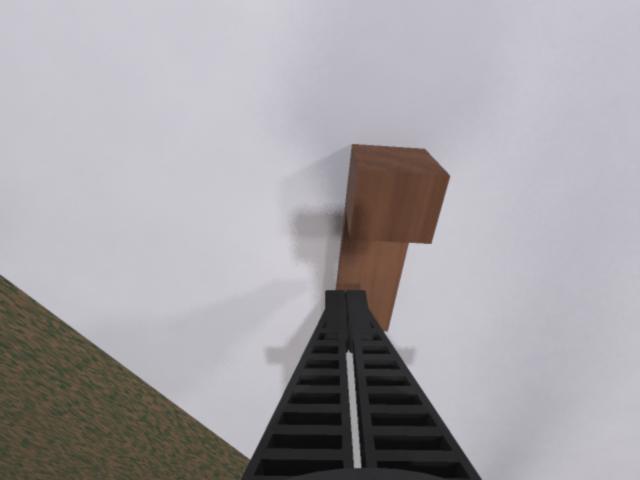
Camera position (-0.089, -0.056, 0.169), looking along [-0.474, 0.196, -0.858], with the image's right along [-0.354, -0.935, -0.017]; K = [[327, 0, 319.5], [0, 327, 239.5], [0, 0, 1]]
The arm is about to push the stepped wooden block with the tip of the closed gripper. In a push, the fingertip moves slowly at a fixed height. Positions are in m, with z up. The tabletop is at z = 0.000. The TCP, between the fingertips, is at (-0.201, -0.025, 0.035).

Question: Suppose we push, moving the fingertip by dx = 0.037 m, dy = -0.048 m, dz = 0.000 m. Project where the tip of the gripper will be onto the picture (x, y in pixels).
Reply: (420, 209)

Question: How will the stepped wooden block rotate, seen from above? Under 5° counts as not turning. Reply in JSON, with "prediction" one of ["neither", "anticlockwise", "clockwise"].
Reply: {"prediction": "neither"}
